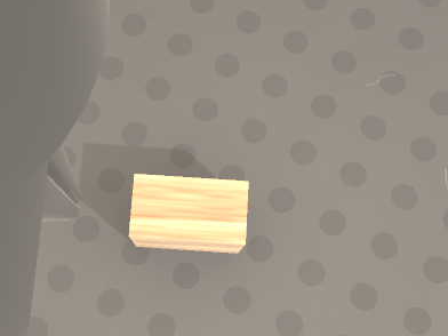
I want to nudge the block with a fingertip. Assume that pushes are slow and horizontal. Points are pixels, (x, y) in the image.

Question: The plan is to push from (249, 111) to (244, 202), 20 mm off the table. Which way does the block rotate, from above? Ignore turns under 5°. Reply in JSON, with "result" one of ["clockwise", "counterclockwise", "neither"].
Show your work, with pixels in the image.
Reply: In the image, it goes mostly down.
The center of mass is at (189, 215).
The push's line passes right of the center of mass.
Pushing down, right of the center of mass, turns it clockwise.
Answer: {"result": "clockwise"}
